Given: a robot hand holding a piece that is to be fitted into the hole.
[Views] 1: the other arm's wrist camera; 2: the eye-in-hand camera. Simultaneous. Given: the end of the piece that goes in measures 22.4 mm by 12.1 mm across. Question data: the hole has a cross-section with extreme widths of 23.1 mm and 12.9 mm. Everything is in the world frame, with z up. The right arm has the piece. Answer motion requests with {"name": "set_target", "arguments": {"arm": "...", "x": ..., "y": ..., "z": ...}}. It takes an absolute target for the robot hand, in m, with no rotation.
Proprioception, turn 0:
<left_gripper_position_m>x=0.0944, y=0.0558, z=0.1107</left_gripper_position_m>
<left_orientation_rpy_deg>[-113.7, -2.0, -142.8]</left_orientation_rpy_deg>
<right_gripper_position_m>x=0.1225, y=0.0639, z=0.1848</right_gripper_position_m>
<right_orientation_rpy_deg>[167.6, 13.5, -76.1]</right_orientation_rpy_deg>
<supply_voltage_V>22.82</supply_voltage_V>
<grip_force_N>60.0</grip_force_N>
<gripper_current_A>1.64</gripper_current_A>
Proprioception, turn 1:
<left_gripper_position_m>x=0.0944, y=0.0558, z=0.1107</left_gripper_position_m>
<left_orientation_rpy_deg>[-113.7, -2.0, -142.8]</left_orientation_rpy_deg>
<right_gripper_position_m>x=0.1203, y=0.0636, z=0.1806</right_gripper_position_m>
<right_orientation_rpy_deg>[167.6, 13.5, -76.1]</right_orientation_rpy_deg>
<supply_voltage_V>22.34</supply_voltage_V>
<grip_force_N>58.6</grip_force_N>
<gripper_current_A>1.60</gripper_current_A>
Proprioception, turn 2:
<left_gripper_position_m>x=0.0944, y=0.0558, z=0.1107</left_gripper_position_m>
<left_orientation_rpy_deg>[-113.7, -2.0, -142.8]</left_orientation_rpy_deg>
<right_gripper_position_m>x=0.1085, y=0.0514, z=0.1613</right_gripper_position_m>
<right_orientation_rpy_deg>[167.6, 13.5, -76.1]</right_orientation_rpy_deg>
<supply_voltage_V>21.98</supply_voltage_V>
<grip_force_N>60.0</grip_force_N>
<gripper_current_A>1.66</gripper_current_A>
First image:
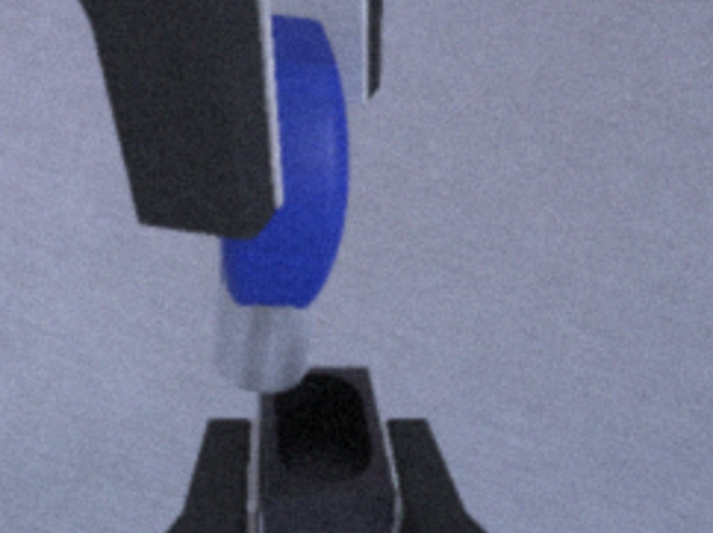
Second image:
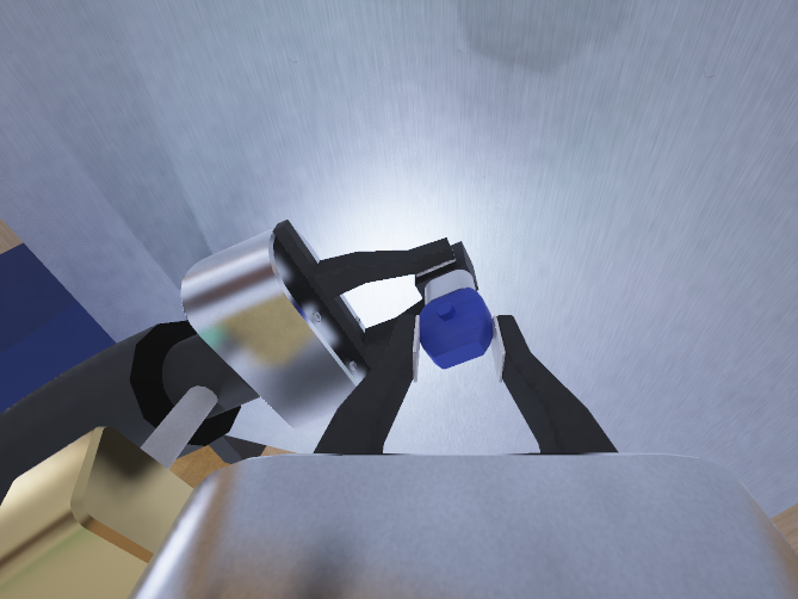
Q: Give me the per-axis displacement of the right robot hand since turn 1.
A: x=-0.0118, y=-0.0122, z=-0.0193
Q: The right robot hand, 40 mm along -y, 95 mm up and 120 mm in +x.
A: {"name": "set_target", "arguments": {"arm": "right", "x": 0.2285, "y": 0.0114, "z": 0.2563}}
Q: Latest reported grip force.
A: 60.0 N
